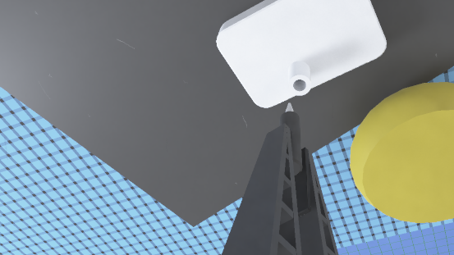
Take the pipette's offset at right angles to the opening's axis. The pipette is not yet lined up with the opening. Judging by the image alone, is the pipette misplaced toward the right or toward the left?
Toward the left
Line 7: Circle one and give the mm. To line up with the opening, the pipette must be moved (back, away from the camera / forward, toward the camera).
Forward, toward the camera, 6.9 mm
